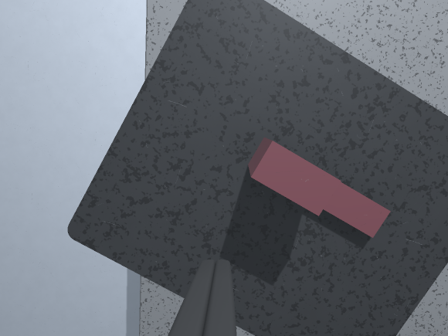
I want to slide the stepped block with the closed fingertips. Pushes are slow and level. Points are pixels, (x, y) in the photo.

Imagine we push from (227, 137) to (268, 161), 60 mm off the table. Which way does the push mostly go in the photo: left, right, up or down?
right

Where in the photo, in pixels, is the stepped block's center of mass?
(300, 178)

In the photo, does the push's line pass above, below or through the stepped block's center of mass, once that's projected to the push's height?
Through it

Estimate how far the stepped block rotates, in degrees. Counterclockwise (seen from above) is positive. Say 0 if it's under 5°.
0
